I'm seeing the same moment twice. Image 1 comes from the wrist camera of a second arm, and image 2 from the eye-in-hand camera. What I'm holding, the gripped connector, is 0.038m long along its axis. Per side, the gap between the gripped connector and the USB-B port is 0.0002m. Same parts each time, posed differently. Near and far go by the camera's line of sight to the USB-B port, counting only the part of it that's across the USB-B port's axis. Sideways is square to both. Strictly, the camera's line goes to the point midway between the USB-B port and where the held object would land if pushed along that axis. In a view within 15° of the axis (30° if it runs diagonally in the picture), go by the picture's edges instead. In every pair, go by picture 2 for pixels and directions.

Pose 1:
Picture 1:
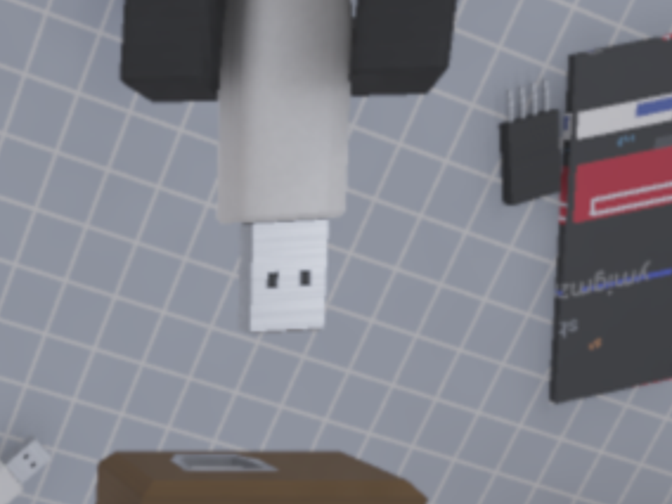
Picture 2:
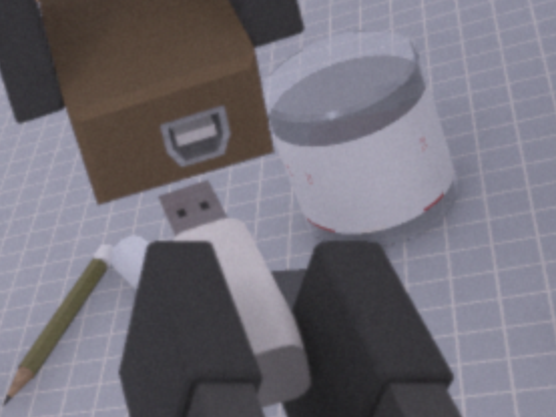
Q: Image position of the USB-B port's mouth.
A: (197, 138)
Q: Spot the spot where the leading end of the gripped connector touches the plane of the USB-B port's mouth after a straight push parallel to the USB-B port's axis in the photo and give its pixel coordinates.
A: (166, 148)

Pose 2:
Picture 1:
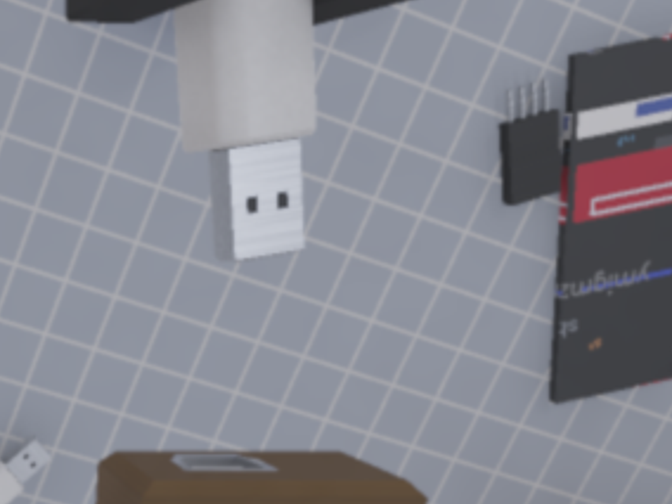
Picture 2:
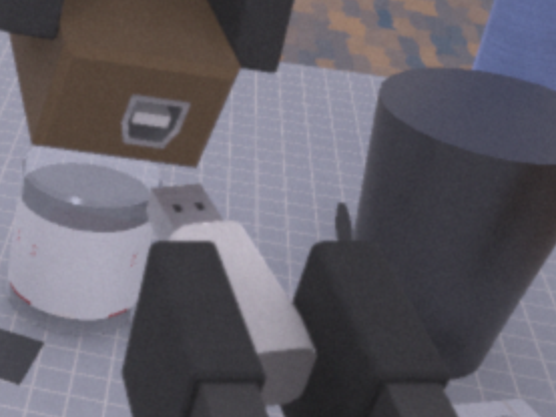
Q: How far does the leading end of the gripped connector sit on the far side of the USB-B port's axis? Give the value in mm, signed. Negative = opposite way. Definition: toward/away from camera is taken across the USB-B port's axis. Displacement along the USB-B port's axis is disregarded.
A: -1.1
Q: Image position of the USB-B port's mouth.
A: (152, 122)
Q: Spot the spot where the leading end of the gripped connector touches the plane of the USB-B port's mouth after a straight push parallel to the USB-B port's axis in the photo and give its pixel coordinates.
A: (142, 120)

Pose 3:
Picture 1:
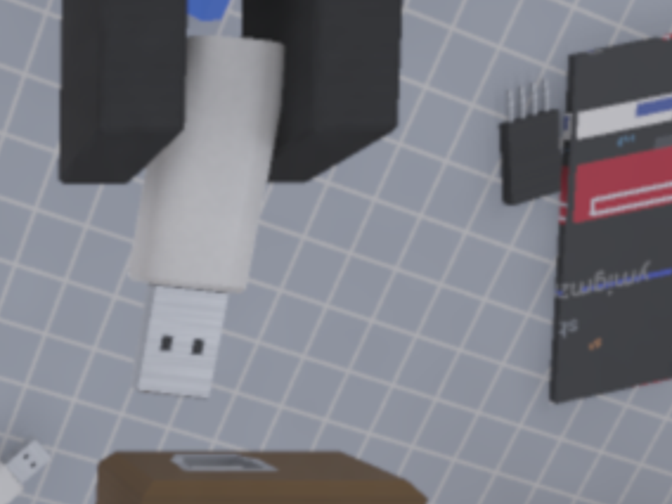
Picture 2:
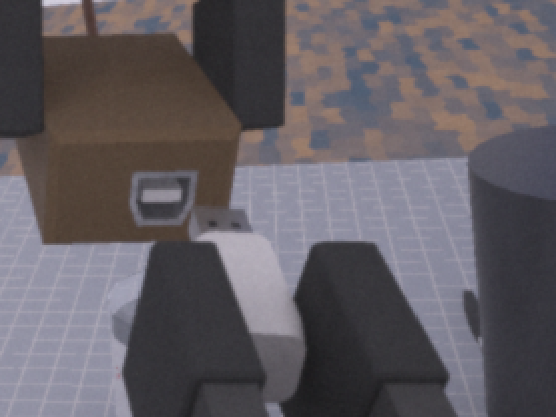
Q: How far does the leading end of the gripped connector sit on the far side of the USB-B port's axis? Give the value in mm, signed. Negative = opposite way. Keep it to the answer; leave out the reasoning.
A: 4.2
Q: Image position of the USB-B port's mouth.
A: (162, 198)
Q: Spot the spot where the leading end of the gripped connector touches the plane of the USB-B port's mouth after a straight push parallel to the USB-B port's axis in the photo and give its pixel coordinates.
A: (200, 203)

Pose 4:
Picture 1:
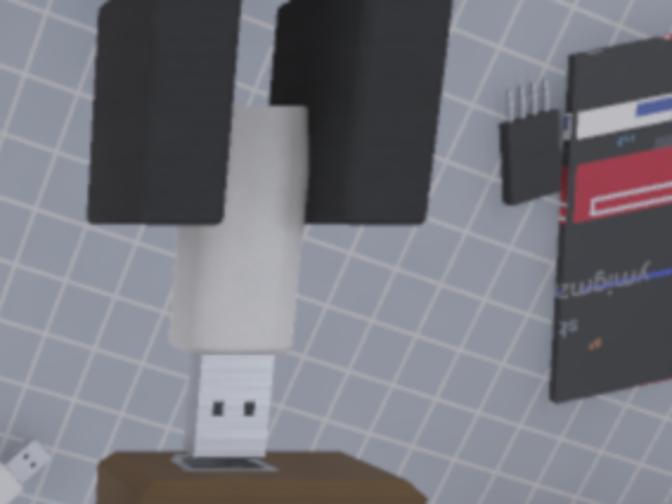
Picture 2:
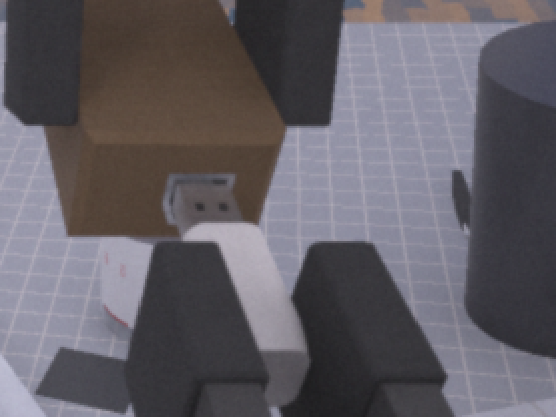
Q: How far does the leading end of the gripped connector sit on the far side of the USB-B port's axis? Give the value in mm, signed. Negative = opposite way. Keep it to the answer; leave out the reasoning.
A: 0.0
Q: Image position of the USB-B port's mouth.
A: (196, 198)
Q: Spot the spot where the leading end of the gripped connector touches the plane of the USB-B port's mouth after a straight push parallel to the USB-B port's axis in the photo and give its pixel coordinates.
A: (196, 198)

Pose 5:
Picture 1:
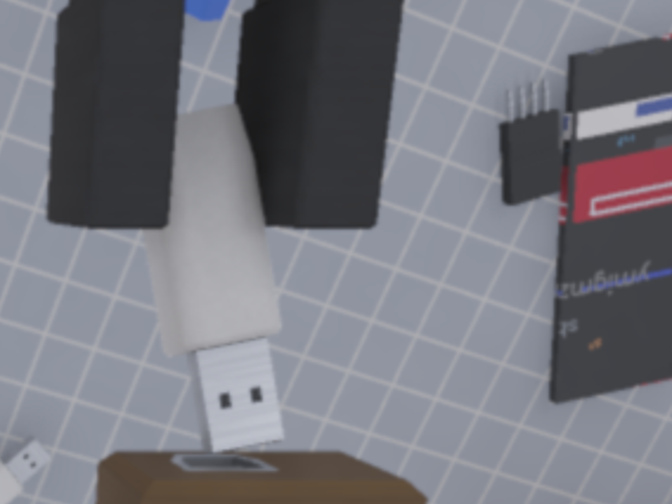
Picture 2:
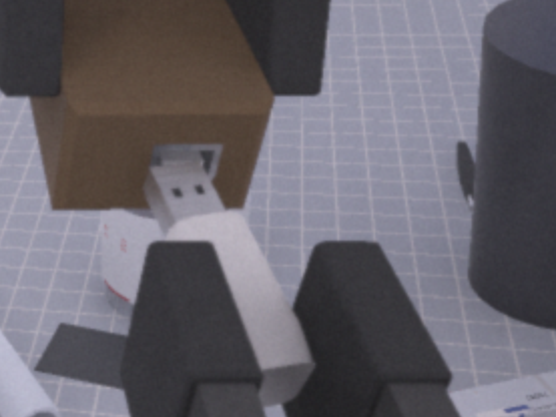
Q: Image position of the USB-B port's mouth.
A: (182, 170)
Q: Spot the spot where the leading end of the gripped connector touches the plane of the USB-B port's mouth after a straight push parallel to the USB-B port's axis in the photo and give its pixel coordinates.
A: (166, 172)

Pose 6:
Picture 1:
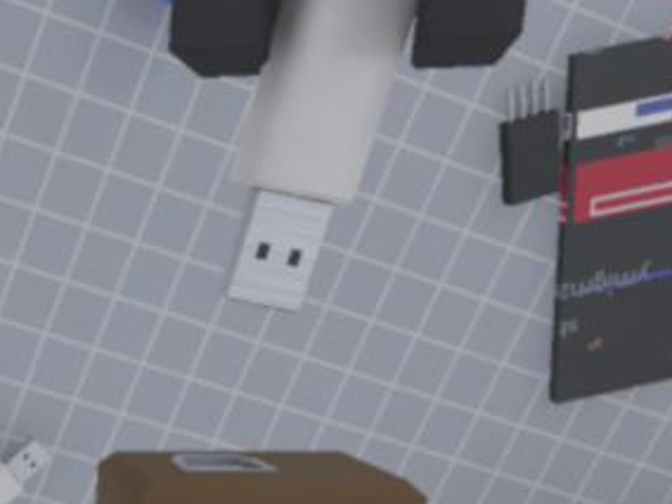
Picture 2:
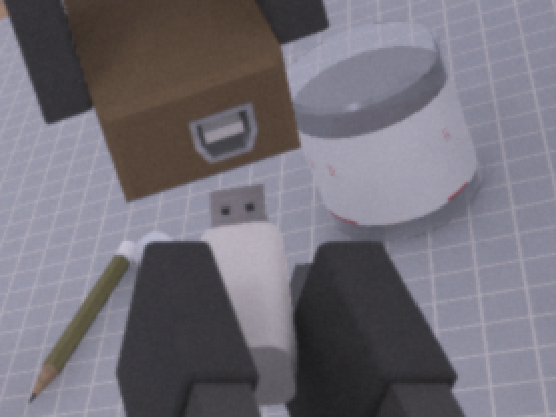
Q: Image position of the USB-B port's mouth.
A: (225, 135)
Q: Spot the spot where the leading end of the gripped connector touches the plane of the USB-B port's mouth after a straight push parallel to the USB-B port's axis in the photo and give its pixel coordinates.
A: (211, 139)
